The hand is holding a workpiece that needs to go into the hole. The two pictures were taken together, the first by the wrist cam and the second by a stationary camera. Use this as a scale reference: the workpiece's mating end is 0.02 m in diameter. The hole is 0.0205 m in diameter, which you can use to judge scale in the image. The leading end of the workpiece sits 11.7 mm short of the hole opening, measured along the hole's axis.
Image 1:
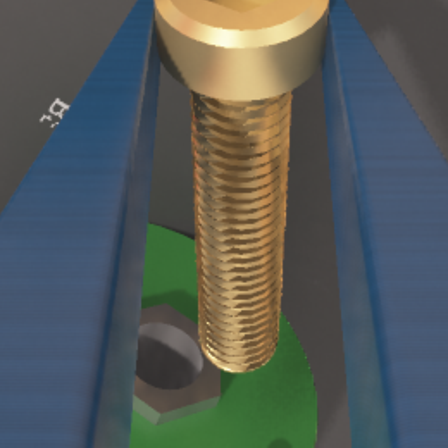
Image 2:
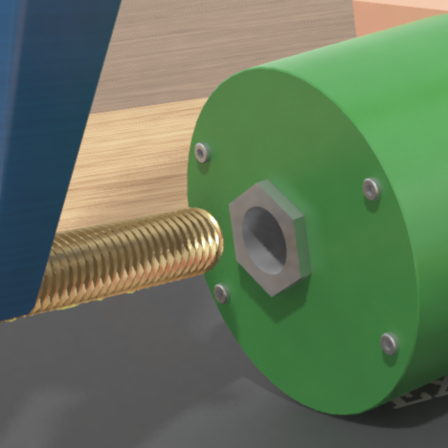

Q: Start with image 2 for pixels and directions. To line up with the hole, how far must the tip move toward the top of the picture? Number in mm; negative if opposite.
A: -6
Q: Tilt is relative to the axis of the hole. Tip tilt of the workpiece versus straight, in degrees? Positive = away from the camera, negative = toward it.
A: +21°
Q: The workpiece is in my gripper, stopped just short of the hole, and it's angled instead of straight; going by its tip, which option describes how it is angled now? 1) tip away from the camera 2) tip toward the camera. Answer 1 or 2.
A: 1
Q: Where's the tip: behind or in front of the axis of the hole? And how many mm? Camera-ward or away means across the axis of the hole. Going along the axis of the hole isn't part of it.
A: Behind, 15 mm
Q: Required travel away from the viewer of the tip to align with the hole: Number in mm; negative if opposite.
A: -15
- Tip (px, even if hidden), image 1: (239, 338)
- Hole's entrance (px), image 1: (163, 355)
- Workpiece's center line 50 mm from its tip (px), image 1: (240, 208)
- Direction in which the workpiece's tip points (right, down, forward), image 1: [-0.01, 0.79, 0.61]
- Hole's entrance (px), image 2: (264, 240)
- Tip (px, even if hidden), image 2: (197, 240)
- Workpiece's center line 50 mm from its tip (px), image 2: (84, 264)
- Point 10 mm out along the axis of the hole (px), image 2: (236, 250)
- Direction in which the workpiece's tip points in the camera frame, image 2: [0.47, -0.06, 0.88]
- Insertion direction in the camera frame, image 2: [0.71, -0.23, 0.67]
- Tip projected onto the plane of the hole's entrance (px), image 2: (229, 229)
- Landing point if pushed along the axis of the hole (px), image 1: (225, 370)
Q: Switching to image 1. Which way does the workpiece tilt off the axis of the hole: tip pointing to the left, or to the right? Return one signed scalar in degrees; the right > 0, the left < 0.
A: +13
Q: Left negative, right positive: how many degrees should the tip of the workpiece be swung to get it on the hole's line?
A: -13°
